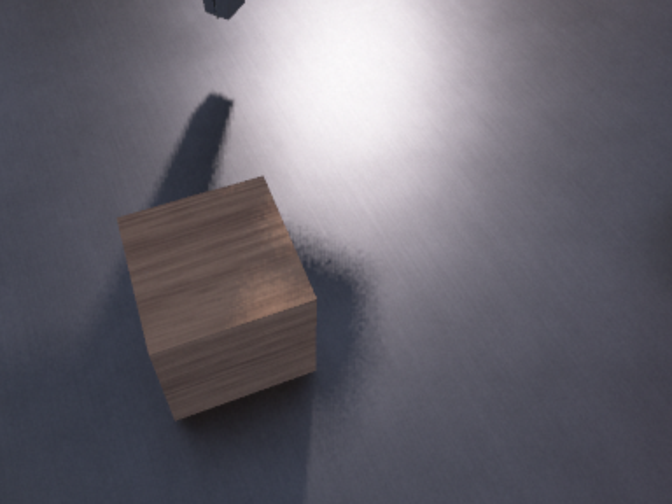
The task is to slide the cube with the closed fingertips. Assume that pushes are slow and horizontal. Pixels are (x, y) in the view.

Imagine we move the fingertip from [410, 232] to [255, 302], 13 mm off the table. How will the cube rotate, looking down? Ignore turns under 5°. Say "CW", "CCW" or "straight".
straight
